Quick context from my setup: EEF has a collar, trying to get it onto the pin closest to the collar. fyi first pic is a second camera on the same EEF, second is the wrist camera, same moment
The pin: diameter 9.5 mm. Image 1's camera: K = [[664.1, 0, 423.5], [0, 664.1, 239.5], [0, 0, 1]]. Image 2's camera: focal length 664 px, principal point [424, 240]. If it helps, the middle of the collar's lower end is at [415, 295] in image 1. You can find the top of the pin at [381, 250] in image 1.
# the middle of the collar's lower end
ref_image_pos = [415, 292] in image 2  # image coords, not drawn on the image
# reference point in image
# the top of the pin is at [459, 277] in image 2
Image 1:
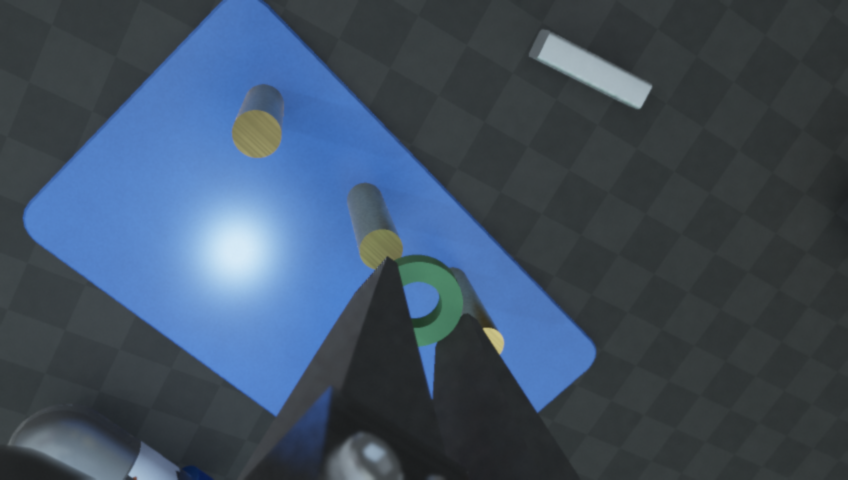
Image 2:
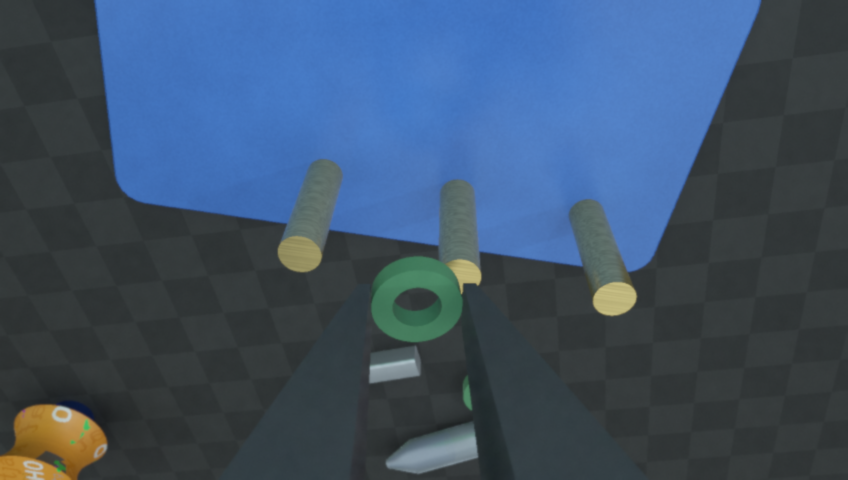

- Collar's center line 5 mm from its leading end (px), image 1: [417, 305]
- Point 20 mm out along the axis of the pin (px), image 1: [394, 289]
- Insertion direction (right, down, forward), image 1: [-0.18, -0.35, 0.92]
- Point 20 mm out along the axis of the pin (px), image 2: [461, 338]
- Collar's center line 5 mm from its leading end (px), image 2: [417, 307]
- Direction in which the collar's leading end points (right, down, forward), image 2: [-0.07, -0.55, 0.83]
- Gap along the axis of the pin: 0.83 cm
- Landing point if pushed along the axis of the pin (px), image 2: [417, 268]
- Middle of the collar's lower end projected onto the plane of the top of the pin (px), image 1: [409, 279]
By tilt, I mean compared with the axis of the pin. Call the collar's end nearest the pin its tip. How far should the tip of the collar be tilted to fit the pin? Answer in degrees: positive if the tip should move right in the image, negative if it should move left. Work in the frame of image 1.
-3°
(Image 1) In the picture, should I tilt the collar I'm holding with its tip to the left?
Yes
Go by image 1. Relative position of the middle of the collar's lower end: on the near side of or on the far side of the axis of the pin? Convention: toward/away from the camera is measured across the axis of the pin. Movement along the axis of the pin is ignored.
Far side
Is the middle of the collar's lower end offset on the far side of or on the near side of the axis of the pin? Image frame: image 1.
Far side
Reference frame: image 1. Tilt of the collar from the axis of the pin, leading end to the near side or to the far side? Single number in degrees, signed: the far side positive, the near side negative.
5
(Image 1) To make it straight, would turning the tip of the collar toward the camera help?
Yes
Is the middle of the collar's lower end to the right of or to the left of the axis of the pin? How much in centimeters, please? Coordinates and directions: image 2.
Left, 0.94 cm
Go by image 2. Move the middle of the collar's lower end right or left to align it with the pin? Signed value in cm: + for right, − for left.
0.94
